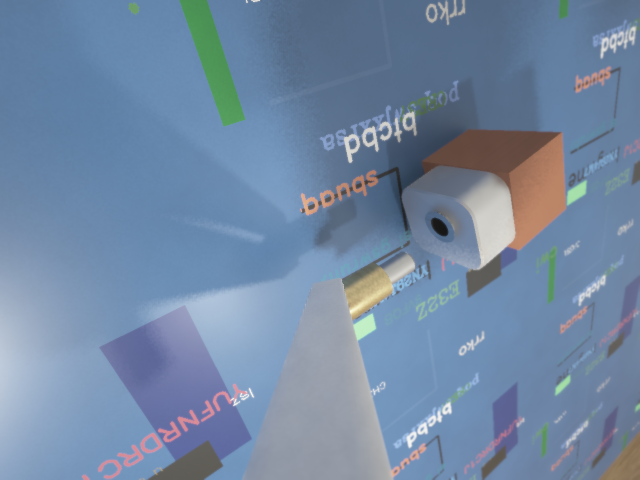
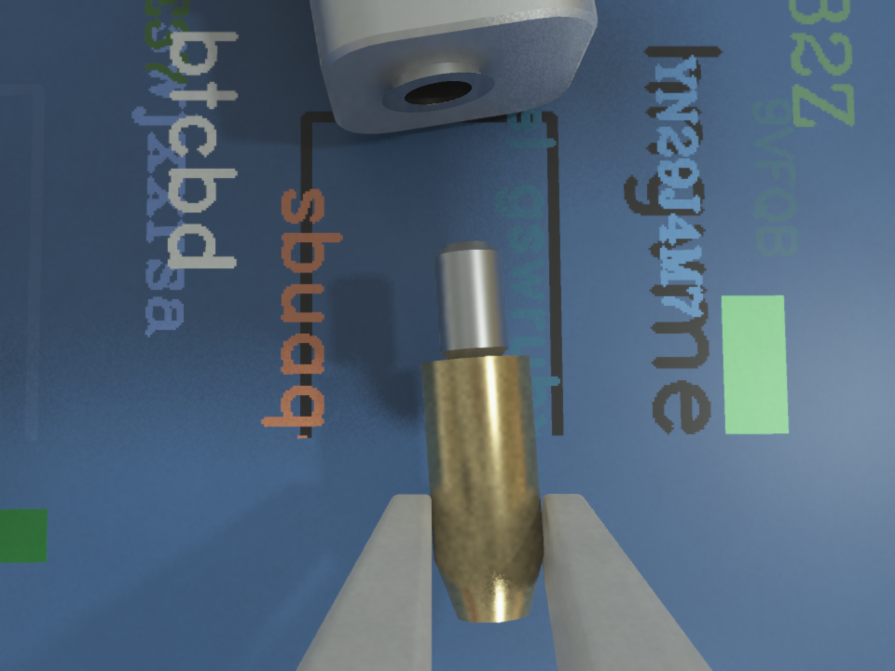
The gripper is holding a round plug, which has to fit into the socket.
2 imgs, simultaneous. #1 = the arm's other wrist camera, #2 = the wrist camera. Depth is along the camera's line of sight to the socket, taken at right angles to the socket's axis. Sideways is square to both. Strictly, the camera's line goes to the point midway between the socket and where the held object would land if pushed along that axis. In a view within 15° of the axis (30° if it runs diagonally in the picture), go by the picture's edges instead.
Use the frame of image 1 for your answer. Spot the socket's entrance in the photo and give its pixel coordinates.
x=439, y=227

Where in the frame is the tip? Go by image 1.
x=409, y=259

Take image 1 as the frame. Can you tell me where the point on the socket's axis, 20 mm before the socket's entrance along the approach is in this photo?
x=402, y=255

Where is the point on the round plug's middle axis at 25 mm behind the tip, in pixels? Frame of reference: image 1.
x=355, y=294

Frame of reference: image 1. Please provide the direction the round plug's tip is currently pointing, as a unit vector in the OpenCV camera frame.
[0.82, -0.46, 0.34]

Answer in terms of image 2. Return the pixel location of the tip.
x=467, y=245

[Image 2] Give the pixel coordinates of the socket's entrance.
x=438, y=93

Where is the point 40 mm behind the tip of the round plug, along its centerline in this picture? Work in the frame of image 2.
x=490, y=579

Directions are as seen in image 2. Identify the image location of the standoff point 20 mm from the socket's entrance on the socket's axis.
x=464, y=247

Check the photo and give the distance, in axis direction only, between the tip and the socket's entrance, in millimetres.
20.5 mm

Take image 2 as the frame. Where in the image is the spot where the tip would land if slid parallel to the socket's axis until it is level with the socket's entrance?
x=438, y=82

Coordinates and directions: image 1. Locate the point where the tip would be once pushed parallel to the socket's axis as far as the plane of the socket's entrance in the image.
x=447, y=229

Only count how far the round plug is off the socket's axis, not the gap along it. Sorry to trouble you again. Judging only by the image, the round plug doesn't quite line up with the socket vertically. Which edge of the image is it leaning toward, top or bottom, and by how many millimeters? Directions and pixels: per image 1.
Bottom, 2.6 mm

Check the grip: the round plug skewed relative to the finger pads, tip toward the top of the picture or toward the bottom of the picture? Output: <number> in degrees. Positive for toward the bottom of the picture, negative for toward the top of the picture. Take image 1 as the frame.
-4

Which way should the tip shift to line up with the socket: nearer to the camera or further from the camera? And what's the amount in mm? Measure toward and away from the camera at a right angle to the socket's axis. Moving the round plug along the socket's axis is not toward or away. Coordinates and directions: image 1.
Further, 3.0 mm

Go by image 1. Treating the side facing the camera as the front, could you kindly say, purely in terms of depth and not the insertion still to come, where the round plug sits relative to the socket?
In front of it

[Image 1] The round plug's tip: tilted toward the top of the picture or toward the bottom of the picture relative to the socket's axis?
Down

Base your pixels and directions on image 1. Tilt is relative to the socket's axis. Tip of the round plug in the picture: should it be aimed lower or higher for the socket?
higher

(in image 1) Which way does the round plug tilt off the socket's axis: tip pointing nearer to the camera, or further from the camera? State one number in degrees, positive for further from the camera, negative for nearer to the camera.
4
